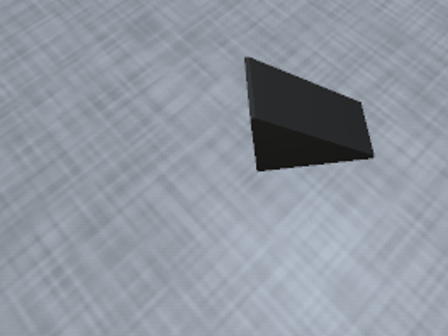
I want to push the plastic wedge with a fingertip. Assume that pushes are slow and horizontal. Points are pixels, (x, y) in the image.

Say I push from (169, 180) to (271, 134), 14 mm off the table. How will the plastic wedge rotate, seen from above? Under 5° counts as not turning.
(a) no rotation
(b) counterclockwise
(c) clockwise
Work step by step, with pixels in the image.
In the image, it goes mostly right.
The center of mass is at (294, 121).
The push's line passes through the center of mass.
Pushing right, through the center of mass, slides it with almost no turn.
Answer: a
